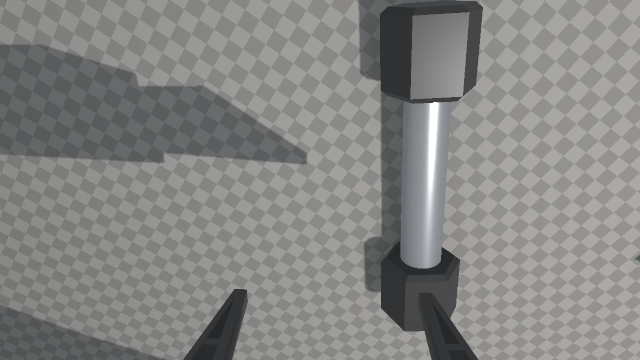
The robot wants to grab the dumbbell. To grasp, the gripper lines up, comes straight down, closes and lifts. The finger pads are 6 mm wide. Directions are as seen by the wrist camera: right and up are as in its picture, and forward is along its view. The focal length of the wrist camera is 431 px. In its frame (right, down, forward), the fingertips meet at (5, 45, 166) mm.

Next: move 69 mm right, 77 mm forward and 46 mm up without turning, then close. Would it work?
Yes.
